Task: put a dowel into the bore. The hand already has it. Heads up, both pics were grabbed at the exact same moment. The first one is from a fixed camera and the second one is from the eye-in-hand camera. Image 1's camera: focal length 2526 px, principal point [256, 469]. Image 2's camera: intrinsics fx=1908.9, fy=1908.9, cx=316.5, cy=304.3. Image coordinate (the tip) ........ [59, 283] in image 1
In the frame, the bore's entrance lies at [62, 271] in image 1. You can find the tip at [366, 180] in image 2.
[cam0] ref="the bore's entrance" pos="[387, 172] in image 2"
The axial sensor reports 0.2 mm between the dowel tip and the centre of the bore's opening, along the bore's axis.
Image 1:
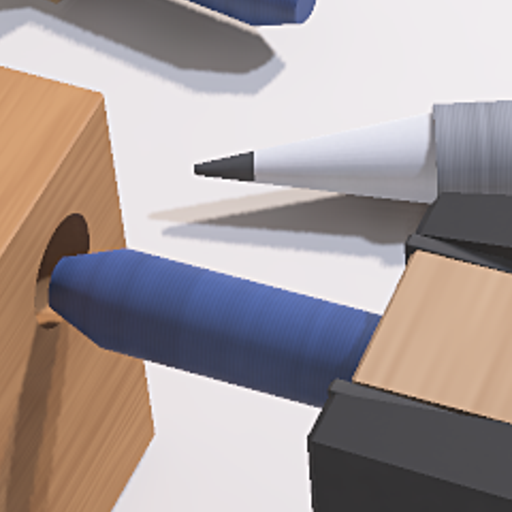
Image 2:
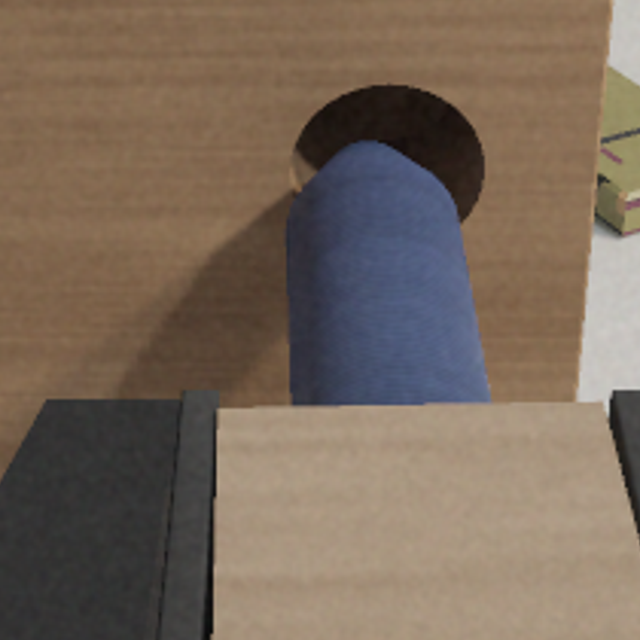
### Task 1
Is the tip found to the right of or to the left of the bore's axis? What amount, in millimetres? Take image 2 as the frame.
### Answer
1.4 mm left
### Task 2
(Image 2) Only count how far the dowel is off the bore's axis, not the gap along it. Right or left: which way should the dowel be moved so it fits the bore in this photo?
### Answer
right
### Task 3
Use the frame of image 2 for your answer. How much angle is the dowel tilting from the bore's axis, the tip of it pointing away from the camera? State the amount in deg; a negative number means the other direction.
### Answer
0
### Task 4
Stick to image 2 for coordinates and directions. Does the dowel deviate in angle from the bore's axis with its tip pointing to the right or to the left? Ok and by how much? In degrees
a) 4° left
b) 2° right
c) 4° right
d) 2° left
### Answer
d
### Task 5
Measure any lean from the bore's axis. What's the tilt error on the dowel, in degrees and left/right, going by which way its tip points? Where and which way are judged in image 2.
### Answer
2° left
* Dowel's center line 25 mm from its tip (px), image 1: [268, 339]
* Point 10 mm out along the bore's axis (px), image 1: [143, 294]
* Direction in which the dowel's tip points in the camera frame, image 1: [-0.93, -0.26, 0.27]
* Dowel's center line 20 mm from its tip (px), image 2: [384, 345]
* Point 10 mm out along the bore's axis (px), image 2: [392, 248]
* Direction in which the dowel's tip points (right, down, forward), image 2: [-0.03, -0.55, 0.83]
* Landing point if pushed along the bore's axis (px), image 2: [366, 178]
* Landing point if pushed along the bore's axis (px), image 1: [57, 282]
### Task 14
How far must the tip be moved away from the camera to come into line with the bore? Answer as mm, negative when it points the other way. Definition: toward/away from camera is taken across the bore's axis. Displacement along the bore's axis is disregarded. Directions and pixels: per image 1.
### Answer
0.5
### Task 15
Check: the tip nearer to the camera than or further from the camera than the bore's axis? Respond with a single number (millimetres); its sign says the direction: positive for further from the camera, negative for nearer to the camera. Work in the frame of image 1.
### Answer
-0.5
